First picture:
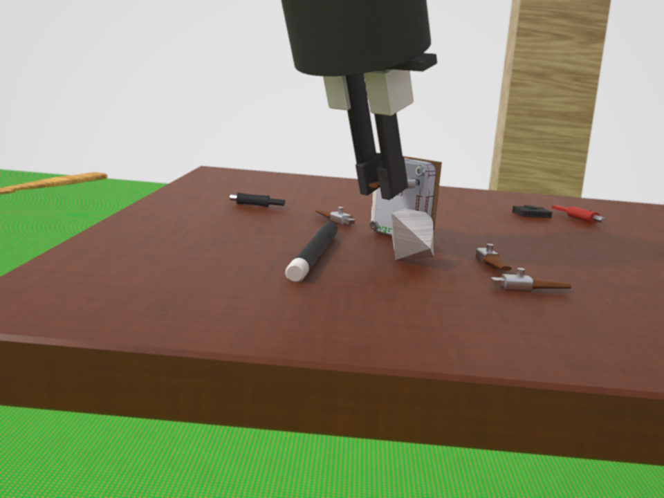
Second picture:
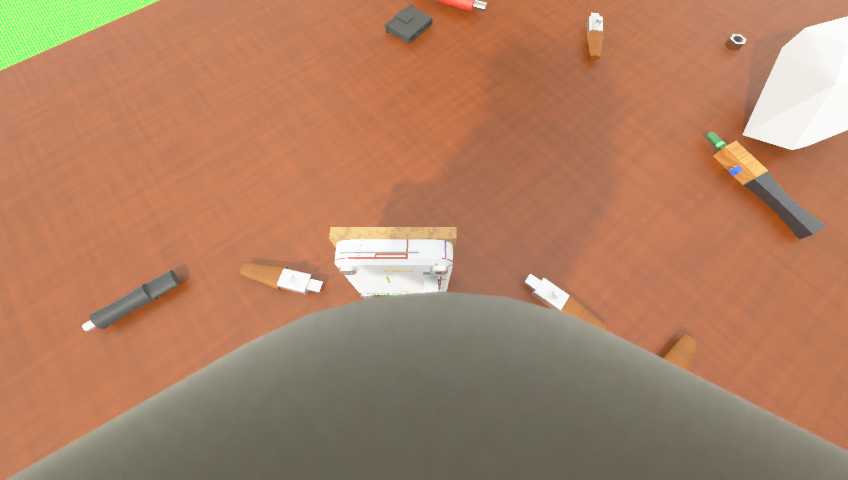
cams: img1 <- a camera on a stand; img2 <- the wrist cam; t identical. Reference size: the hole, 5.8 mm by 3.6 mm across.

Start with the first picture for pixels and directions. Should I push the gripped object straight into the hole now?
Yes. It's lined up and straight, so push it straight in.
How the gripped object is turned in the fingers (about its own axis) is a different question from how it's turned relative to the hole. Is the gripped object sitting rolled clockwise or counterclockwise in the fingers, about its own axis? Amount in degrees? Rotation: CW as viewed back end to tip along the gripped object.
Can't tell exactly from this view: probably between 5 degrees clockwise and 24 degrees counterclockwise. A closer look or another angle would help.
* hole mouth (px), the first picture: [415, 182]
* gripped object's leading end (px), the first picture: [414, 182]
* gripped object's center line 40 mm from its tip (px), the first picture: [377, 185]
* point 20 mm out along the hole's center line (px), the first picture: [397, 183]
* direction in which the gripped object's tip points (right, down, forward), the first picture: [0.67, -0.11, 0.73]
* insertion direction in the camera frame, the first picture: [0.67, -0.11, 0.73]
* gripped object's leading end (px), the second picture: [430, 276]
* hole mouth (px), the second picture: [430, 273]
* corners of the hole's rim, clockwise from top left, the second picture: [423, 272], [438, 272], [438, 274], [423, 274]
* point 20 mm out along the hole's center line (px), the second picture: [431, 324]
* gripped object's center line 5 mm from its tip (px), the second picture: [430, 289]
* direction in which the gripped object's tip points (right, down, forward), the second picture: [0.00, -0.93, 0.37]
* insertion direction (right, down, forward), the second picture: [0.00, -0.93, 0.37]
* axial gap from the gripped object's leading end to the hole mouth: 1.4 mm
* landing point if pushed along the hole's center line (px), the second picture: [430, 273]
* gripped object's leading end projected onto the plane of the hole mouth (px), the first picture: [415, 182]
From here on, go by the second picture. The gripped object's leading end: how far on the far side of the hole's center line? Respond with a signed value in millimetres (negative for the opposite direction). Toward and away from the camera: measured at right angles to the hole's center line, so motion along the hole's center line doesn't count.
0.0
